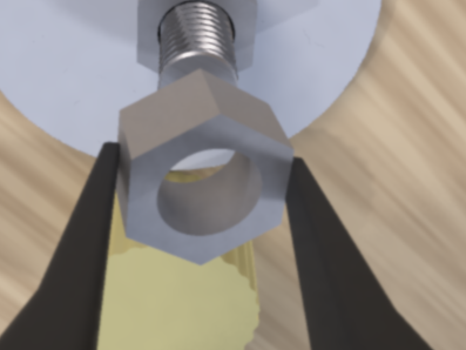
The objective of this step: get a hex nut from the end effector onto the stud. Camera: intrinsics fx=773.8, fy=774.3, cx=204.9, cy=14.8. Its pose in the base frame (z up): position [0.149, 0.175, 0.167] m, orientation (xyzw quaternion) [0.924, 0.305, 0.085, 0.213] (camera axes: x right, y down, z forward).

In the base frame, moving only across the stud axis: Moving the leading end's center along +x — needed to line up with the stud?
Yes
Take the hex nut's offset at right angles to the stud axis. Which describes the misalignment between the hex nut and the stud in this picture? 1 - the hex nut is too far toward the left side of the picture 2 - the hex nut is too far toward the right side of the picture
1
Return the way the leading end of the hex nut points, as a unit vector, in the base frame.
[-0.17, -0.12, -0.98]
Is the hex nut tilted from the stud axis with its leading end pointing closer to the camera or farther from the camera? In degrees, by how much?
Closer, 1 deg
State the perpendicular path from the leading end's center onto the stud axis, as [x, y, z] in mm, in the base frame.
[1.3, 0.7, 0.0]
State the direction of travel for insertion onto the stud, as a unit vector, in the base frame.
[0.00, 0.00, -1.00]
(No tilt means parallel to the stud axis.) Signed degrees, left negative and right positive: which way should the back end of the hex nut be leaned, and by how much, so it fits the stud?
-12°
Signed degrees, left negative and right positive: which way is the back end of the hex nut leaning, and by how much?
+12°
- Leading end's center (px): (191, 142)
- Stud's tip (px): (198, 87)
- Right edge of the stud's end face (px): (235, 86)
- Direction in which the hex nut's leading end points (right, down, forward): [-0.23, -0.44, 0.87]
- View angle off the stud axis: 32 deg
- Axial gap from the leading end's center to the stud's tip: 18 mm
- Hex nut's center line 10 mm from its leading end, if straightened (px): (192, 179)
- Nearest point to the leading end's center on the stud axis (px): (200, 143)
